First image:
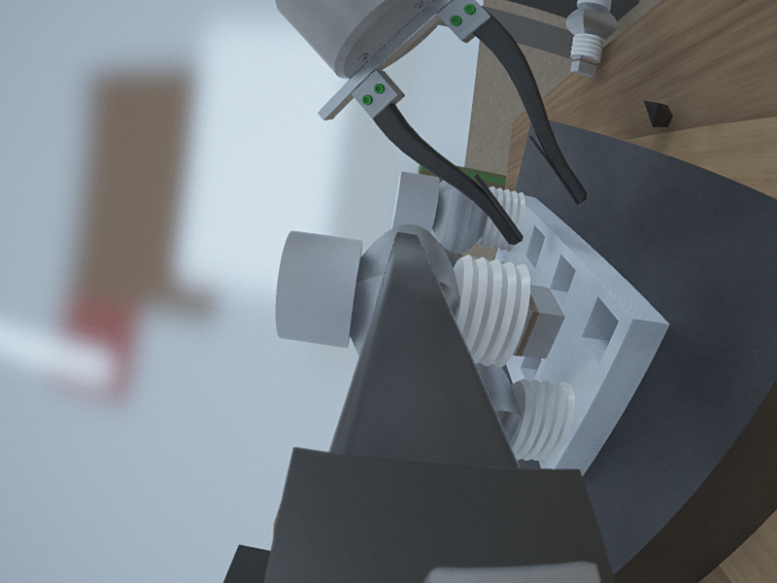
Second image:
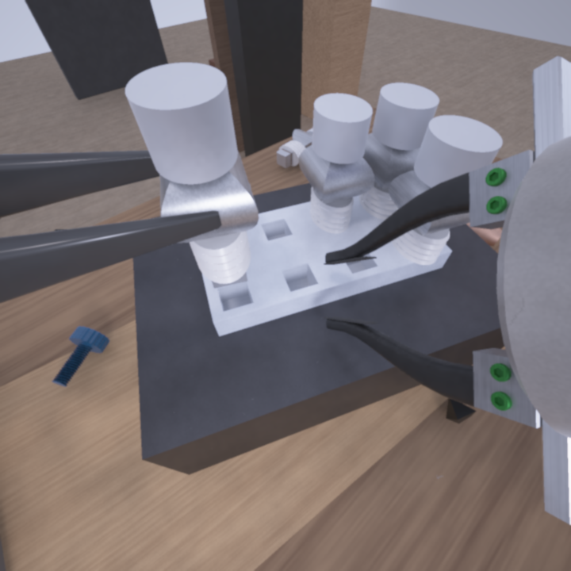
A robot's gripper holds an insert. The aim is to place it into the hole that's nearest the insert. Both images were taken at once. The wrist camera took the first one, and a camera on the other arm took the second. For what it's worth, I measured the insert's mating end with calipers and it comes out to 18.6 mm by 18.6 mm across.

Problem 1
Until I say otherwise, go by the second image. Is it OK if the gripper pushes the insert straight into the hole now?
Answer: No. Twist the insert 4° counterclockwise, as seen from its rear end. Then guide it straight in.

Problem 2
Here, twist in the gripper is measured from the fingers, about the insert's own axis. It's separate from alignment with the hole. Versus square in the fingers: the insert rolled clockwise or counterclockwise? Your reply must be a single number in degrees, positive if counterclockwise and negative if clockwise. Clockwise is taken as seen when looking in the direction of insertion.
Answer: -1
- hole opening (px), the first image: [598, 329]
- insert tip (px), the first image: [549, 322]
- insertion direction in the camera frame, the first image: [0.99, 0.14, 0.06]
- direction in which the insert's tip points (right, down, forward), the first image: [0.99, 0.14, 0.06]
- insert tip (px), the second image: [228, 272]
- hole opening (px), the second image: [235, 295]
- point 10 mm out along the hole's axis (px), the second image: [232, 285]
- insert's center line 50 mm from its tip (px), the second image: [208, 198]
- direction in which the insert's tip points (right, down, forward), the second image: [0.02, 0.60, 0.80]
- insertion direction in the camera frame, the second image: [0.02, 0.60, 0.80]
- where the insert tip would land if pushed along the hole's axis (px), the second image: [235, 295]
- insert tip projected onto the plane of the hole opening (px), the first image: [598, 329]
